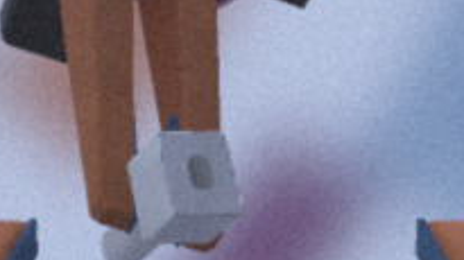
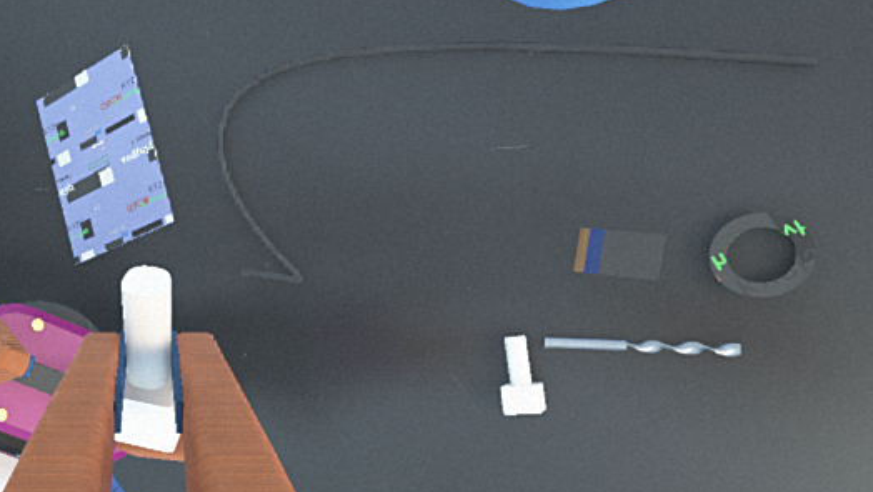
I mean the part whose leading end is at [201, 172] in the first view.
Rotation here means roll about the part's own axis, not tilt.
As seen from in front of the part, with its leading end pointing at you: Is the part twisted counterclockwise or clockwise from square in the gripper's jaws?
Counterclockwise

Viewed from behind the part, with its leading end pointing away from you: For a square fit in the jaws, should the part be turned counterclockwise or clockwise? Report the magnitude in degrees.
Counterclockwise, 18 deg

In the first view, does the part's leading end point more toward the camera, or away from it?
Toward

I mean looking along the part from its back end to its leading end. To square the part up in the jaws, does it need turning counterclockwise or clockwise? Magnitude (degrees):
Counterclockwise, 18 deg
